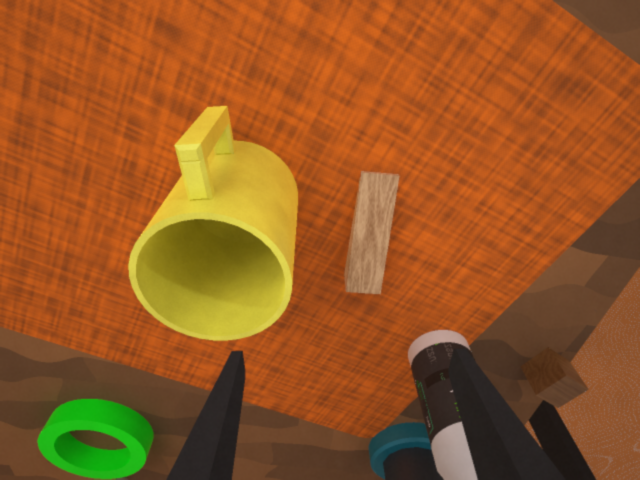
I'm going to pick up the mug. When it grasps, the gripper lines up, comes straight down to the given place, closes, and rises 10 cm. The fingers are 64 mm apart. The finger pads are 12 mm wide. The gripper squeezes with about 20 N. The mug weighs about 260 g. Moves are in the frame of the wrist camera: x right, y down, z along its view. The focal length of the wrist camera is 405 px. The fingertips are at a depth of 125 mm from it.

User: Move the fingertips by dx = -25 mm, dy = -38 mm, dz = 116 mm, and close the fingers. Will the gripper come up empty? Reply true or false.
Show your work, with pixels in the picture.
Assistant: Open fingertips: (238, 239) and (346, 238)
Their height above the table: 62 mm
Way in: clear.
The fingers overlap it by 39 mm from their tips.
Width at the pads: 6 mm
Once gripped, the pads press on it about 10° from head-on.
Weight: about 260 g
Center of mass: (229, 218), 40 mm horizontally from the middle of where it's gripped
The pads can hold that.
Answer: false
